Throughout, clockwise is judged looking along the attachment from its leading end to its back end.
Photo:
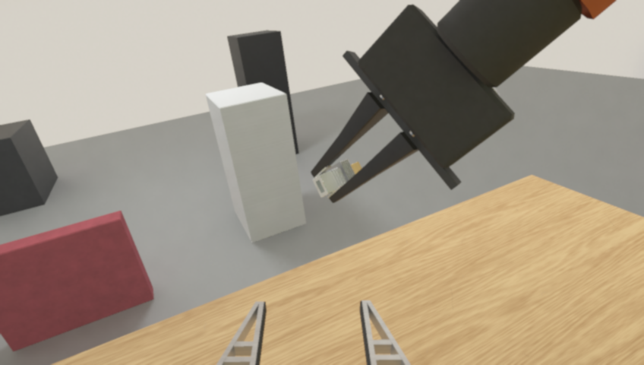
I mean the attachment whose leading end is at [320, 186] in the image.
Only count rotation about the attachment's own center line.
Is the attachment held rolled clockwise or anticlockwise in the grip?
clockwise
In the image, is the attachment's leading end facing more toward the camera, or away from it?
toward
